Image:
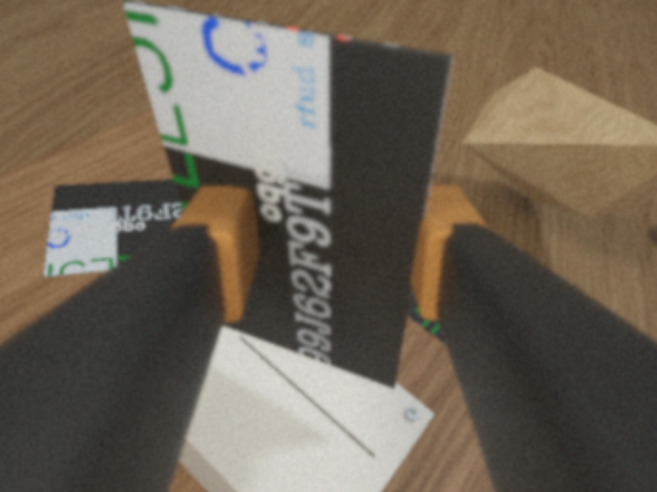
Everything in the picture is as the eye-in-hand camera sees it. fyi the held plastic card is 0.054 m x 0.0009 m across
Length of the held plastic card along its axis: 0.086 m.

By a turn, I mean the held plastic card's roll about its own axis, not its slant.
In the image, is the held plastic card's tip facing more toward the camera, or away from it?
away

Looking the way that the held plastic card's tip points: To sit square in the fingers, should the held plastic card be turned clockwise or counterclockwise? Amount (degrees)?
counterclockwise, 23°

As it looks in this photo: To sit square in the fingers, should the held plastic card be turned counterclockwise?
yes
